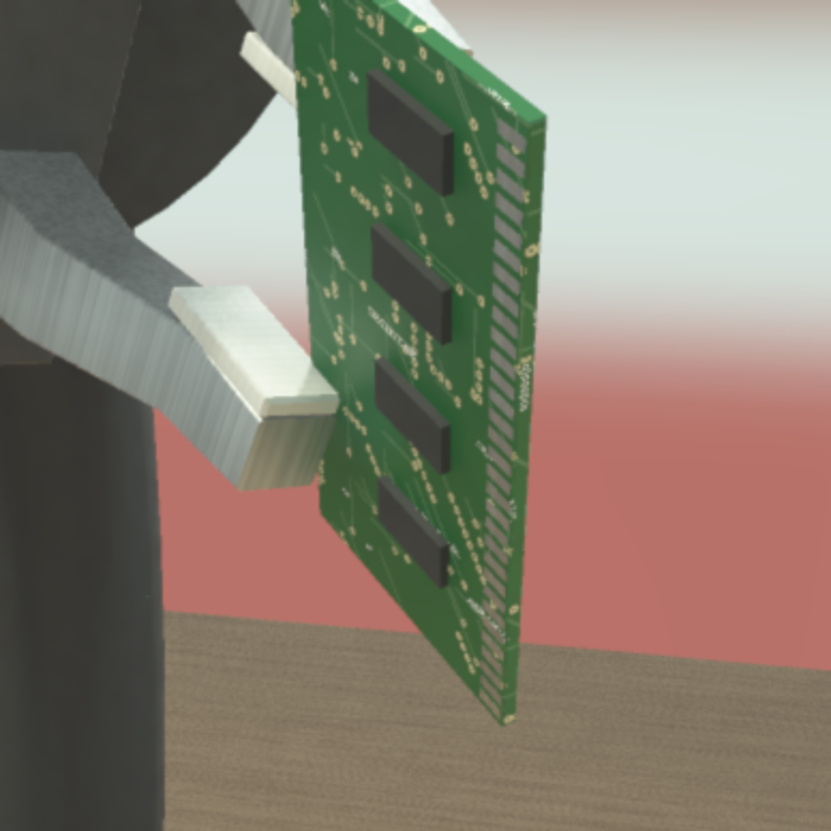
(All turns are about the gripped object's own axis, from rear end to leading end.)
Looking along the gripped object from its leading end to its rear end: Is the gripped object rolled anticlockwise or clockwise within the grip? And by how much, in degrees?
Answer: 22 degrees anticlockwise
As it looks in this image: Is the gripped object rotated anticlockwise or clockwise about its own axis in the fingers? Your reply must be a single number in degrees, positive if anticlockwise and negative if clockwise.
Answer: +22
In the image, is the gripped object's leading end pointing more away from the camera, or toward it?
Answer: toward
